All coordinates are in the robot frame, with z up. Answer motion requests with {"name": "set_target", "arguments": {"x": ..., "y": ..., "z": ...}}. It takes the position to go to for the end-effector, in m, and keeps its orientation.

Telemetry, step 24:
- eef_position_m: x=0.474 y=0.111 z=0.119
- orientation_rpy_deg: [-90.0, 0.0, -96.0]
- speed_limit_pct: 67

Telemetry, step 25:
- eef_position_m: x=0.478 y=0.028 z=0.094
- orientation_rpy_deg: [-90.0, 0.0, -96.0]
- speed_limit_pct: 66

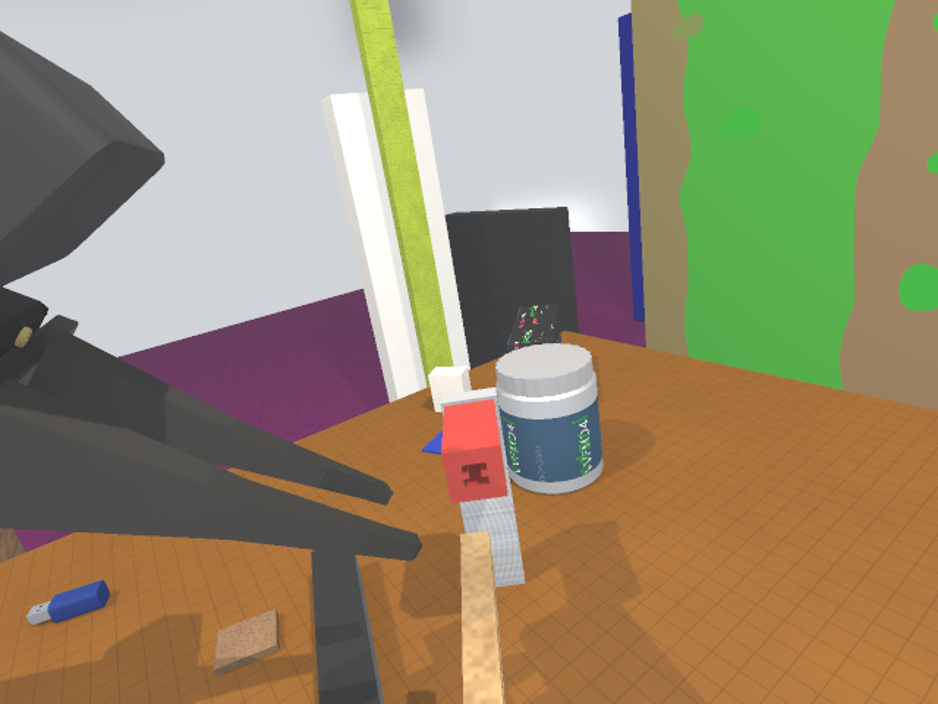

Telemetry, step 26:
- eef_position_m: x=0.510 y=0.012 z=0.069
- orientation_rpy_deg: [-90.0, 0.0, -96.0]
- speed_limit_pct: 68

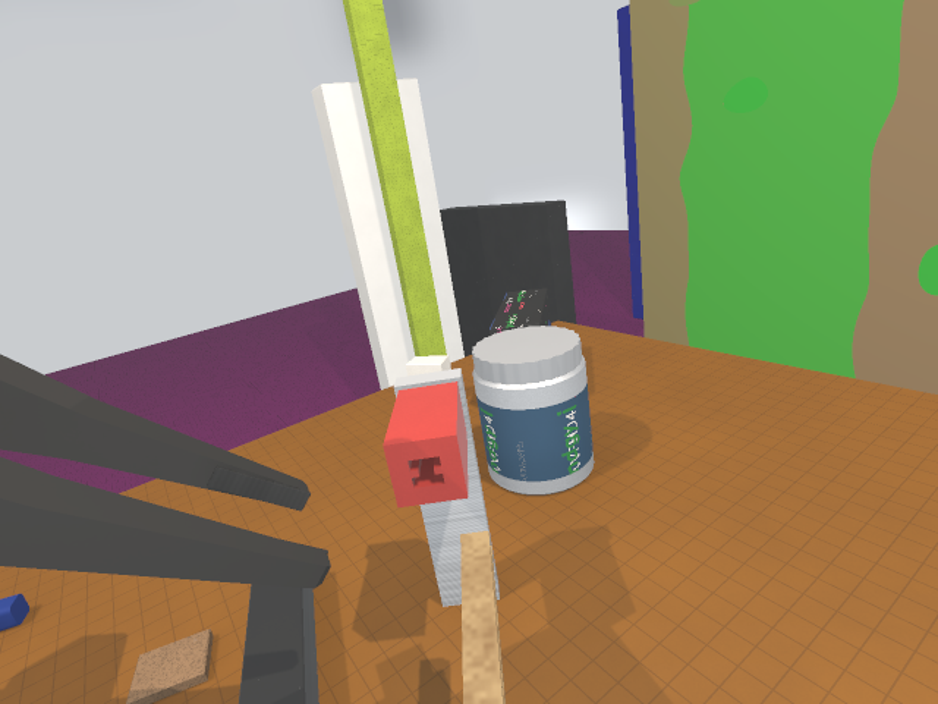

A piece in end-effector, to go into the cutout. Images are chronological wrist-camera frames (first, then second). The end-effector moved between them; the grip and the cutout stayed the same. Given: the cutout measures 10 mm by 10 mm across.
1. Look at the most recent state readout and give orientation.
[-90.0, 0.0, -96.0]
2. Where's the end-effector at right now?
x=0.510 y=0.012 z=0.069
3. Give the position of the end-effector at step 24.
x=0.474 y=0.111 z=0.119
